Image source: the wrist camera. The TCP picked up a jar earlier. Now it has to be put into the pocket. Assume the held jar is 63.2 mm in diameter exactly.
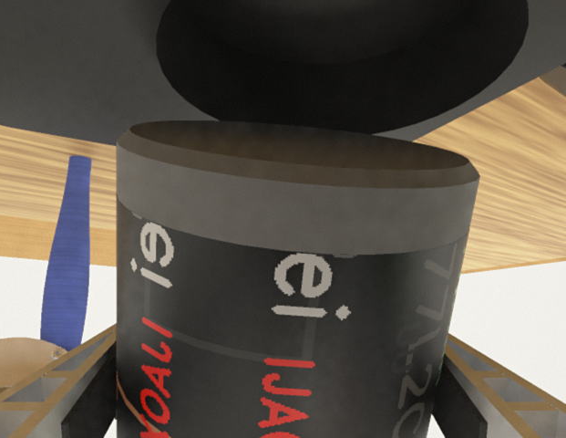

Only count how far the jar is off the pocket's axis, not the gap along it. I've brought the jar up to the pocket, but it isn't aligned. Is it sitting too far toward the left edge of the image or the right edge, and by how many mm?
The left edge, 7.1 mm

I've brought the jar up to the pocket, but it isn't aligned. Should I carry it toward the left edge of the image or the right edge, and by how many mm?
The right edge, 7.1 mm

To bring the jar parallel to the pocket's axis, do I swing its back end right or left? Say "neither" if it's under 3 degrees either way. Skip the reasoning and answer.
Right

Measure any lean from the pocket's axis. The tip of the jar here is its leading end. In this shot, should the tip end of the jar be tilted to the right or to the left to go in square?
It should be tilted to the left.

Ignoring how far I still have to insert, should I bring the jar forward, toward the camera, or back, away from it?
I should bring it back.

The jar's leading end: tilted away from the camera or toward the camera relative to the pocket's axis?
Toward

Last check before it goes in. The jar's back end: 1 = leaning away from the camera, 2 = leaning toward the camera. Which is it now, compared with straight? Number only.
1

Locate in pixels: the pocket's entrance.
(334, 67)

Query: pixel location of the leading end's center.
(298, 138)

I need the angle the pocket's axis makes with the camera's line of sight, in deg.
58 degrees

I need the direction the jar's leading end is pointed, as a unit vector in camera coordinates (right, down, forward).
[0.09, -0.96, -0.27]

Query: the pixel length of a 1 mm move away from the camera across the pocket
2.8

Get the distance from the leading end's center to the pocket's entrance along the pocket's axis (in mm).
16.2 mm

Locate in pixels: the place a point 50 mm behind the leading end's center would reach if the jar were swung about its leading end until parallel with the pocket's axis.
(301, 434)

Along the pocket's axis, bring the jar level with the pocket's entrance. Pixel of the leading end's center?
(297, 60)
